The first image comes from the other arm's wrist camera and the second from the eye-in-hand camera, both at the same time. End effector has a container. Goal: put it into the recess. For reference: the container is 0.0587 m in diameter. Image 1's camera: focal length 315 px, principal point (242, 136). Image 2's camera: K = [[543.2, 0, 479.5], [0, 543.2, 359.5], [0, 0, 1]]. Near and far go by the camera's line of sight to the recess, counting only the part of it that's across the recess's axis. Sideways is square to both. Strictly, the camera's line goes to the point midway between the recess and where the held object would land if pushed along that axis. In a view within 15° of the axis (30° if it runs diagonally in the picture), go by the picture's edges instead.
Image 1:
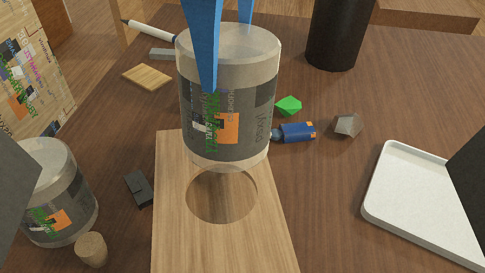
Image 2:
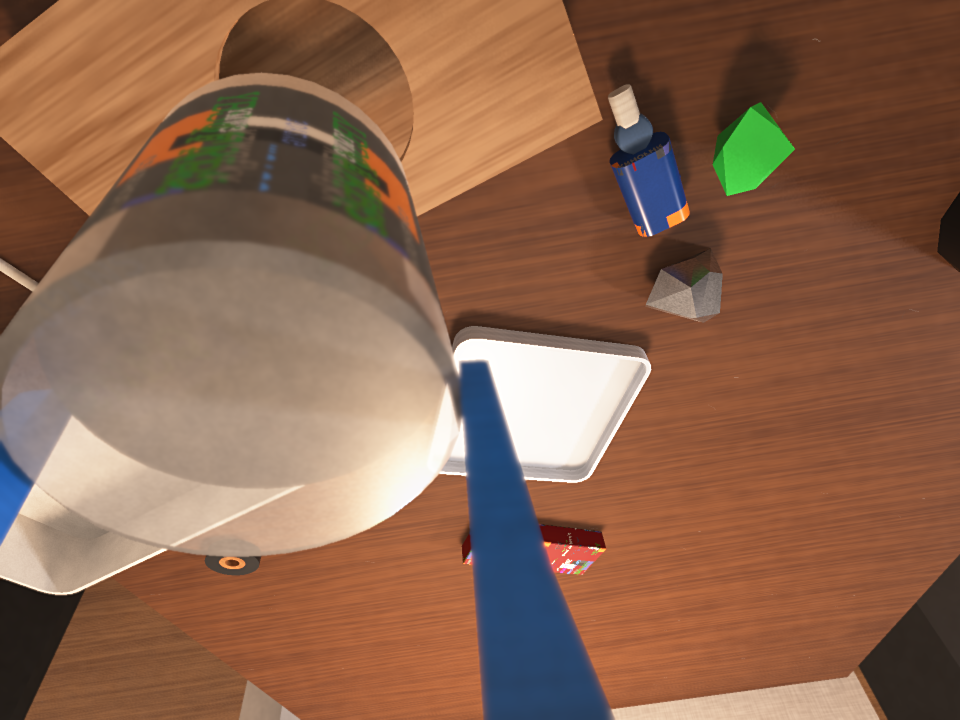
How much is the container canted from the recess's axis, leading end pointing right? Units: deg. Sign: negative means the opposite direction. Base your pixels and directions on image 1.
-0.9
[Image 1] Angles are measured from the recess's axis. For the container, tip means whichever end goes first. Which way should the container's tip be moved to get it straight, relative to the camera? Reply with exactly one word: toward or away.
away
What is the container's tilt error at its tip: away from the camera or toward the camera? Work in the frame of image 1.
The tip is off by 7.4° toward the camera.
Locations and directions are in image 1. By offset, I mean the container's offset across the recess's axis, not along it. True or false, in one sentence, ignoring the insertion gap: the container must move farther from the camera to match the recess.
True, it must move farther from the camera.
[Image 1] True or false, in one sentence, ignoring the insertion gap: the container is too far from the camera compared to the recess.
False, it is not too far from the camera.
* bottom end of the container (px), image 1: (226, 145)
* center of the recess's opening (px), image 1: (221, 191)
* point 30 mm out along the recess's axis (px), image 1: (221, 168)
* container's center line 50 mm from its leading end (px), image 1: (227, 81)
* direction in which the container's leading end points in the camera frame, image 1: [-0.05, 0.79, 0.61]
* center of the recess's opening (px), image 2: (317, 110)
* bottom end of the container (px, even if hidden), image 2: (287, 205)
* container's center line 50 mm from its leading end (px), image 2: (269, 327)
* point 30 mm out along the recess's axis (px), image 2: (301, 146)
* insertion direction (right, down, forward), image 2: [-0.08, -0.67, 0.74]
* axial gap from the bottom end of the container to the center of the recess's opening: 56.9 mm
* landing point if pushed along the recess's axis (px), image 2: (320, 123)
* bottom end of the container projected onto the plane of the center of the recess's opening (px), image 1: (226, 192)
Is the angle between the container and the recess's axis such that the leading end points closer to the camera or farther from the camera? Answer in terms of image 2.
farther
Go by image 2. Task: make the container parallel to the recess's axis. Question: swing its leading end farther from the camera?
no
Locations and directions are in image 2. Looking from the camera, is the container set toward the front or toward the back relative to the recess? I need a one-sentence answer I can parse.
It is set toward the back.
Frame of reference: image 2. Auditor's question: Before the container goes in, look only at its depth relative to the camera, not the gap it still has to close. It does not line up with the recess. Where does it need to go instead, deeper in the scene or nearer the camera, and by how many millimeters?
Nearer the camera, 3.3 mm
